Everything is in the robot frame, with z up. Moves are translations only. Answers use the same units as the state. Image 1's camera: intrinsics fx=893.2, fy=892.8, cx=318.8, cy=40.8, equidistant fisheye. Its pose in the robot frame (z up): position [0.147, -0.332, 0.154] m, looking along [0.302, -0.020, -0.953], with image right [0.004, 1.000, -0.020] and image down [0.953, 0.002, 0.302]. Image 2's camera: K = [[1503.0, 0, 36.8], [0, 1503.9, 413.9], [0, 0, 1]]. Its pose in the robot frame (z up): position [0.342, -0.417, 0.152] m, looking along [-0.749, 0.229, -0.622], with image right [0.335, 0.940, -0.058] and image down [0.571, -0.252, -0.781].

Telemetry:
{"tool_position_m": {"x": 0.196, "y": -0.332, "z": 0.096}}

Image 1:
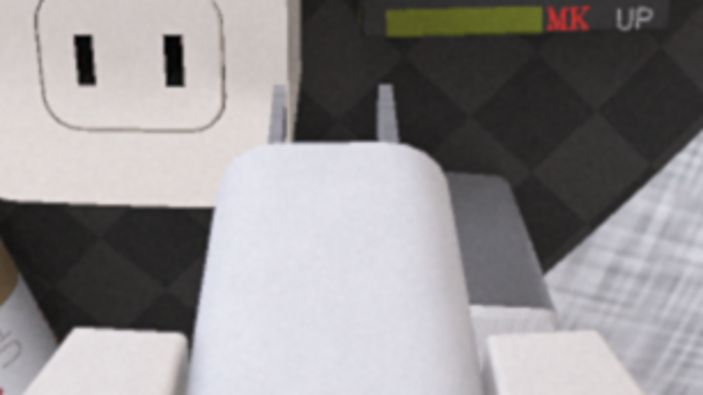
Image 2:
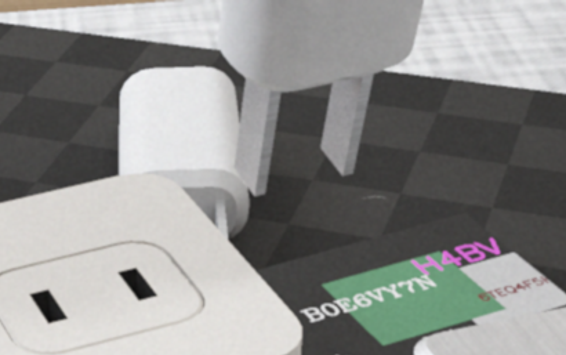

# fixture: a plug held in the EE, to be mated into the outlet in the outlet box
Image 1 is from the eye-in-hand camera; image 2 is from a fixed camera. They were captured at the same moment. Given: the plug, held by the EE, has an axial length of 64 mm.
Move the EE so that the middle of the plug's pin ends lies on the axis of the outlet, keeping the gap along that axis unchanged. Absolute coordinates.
{"x": 0.195, "y": -0.360, "z": 0.096}
